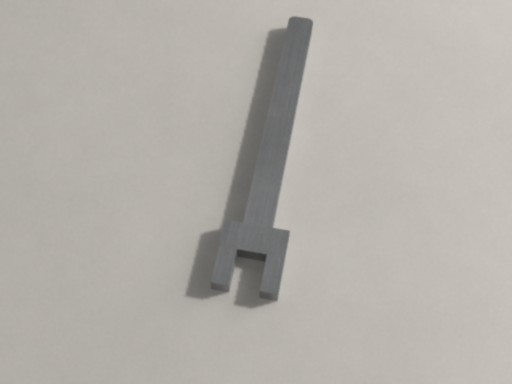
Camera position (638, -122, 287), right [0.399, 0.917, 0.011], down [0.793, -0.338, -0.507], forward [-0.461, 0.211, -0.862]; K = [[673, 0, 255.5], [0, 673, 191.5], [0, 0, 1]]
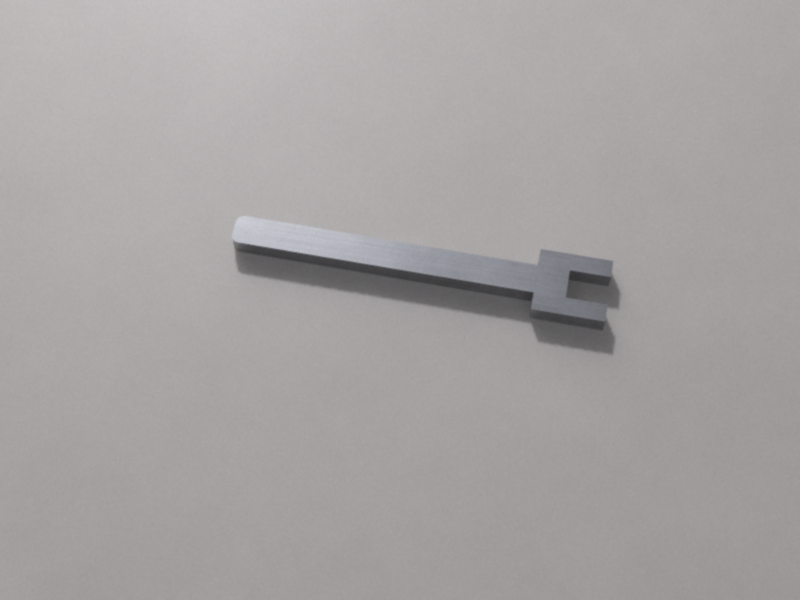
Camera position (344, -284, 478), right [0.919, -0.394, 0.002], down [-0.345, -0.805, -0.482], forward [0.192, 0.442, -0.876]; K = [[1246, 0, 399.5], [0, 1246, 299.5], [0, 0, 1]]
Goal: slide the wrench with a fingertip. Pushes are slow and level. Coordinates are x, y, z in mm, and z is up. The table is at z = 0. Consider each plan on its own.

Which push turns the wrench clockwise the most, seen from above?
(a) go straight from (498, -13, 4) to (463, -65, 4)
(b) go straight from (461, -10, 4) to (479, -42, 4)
(a)
